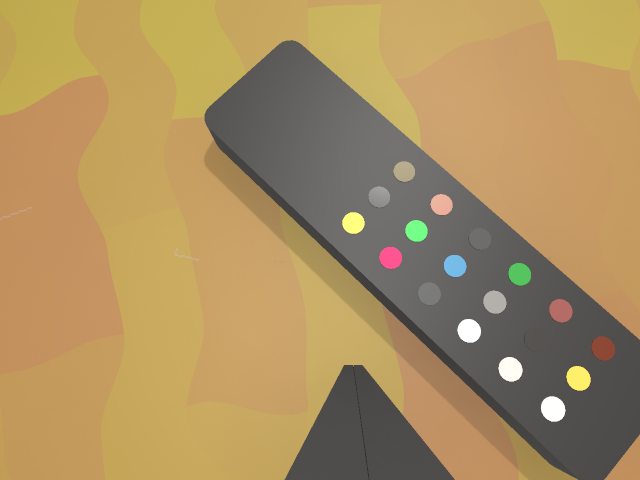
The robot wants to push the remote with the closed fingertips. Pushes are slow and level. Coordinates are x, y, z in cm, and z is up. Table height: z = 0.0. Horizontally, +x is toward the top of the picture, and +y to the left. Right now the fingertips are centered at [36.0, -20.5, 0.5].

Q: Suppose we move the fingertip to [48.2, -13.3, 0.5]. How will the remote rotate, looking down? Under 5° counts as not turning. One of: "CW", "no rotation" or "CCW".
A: no rotation

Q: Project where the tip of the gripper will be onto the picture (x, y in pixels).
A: [154, 45]
